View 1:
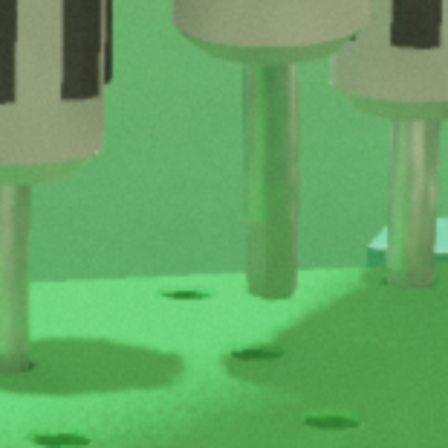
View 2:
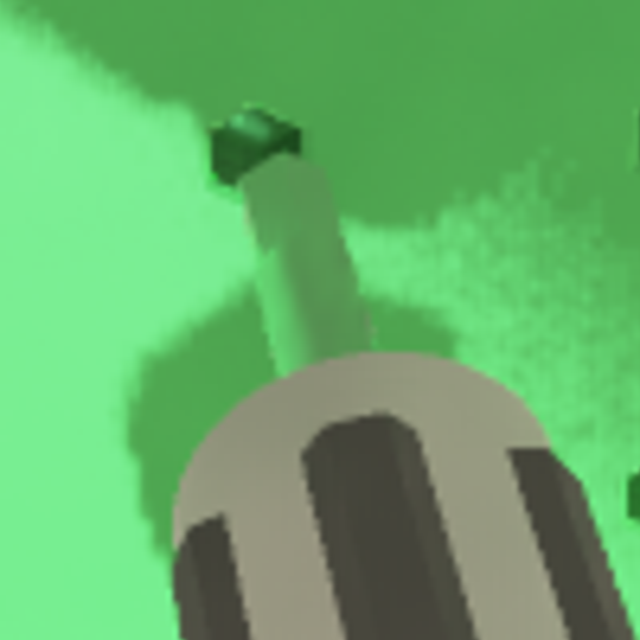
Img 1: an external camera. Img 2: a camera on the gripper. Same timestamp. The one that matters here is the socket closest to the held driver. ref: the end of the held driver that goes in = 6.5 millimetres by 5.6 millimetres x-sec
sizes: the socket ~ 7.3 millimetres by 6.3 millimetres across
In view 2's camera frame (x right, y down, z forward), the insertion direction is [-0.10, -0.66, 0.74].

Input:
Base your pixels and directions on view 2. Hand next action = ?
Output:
Swing the held driver's rear end 6° to the left and 4° nearer to the camera, pivoting on its leading end. Shift the held driver 1.7 mm to the left and 1.7 mm further from the camera. Then push it straight in.
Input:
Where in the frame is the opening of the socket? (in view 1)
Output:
(253, 351)
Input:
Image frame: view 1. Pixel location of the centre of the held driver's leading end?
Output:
(272, 293)
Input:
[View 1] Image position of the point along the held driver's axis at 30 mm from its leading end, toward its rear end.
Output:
(270, 51)
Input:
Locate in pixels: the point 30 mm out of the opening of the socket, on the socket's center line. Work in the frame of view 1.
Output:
(260, 105)
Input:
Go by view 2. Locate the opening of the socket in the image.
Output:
(256, 158)
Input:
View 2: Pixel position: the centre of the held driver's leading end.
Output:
(283, 190)
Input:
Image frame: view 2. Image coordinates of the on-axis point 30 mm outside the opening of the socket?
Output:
(269, 399)
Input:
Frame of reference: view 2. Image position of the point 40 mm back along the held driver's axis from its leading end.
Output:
(385, 578)
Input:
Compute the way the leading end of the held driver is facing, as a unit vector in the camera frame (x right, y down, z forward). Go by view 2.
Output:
[-0.20, -0.71, 0.68]
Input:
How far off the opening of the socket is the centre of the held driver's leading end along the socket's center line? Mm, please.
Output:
7.5 mm
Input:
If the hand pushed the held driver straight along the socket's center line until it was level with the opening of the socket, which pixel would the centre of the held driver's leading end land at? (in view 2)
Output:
(279, 135)
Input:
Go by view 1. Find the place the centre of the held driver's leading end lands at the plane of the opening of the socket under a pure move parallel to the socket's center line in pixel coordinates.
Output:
(270, 353)
